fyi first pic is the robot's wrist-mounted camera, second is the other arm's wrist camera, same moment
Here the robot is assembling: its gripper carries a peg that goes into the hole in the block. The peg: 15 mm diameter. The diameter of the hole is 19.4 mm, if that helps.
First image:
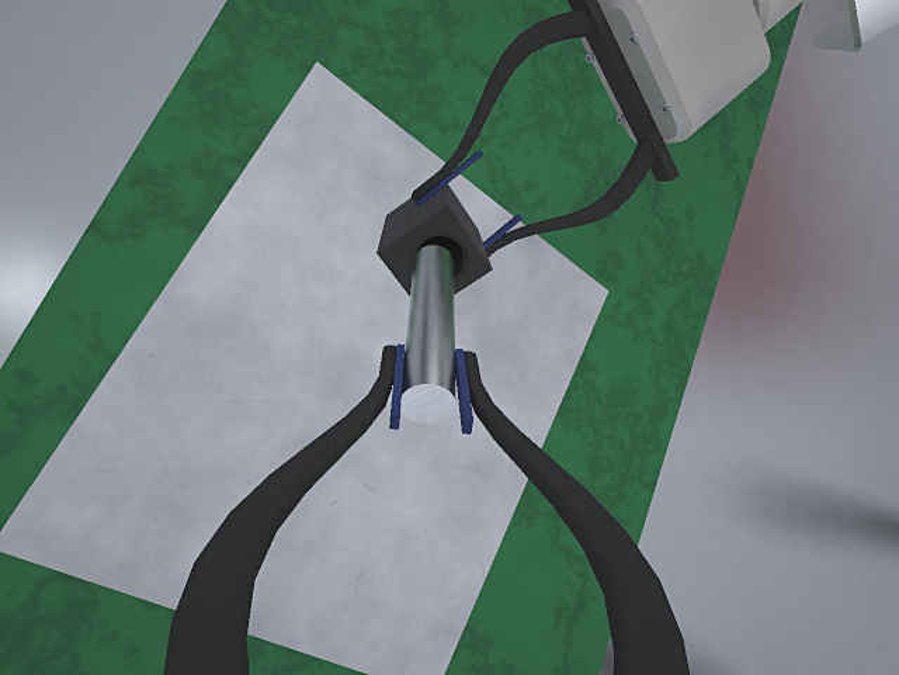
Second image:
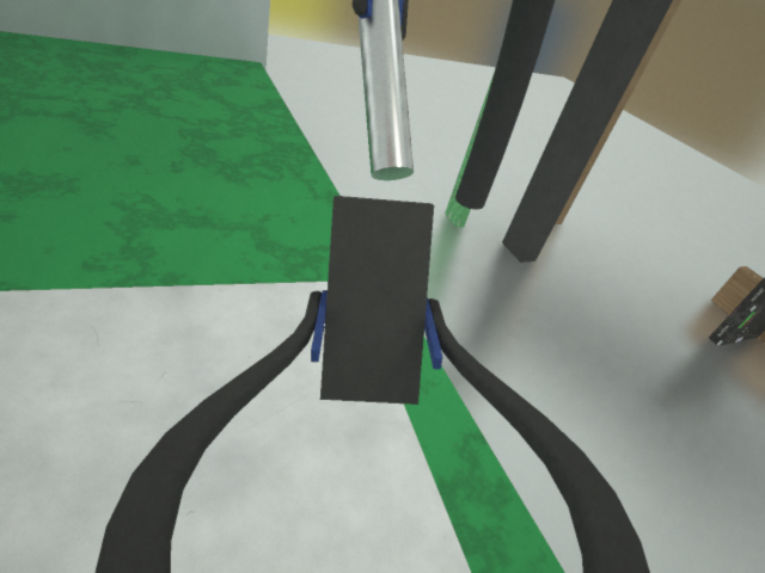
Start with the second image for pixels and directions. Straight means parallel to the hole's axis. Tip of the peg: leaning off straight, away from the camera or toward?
Toward

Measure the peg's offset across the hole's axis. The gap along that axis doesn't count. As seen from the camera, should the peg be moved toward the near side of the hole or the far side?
near

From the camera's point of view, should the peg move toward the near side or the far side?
Toward the near side.

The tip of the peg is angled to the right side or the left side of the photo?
It is angled to the right side.

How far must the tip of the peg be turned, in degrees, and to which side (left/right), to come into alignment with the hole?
9 degrees, left

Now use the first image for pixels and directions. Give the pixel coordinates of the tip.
(433, 262)

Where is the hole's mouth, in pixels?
(440, 261)

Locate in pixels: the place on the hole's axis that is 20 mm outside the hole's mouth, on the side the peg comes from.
(441, 278)

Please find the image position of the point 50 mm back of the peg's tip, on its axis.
(430, 345)

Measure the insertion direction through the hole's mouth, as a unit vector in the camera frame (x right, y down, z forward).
[-0.05, -0.43, 0.90]

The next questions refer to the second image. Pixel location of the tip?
(392, 173)

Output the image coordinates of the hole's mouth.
(379, 204)

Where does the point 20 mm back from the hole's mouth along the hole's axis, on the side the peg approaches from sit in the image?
(383, 145)

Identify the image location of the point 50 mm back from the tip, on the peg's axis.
(380, 36)

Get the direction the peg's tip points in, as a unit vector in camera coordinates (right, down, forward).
[0.08, 0.99, -0.08]

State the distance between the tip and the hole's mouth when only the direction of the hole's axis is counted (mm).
11 mm

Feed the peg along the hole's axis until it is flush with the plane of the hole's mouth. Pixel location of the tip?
(390, 205)

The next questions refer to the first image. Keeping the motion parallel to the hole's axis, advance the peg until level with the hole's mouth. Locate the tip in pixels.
(433, 254)
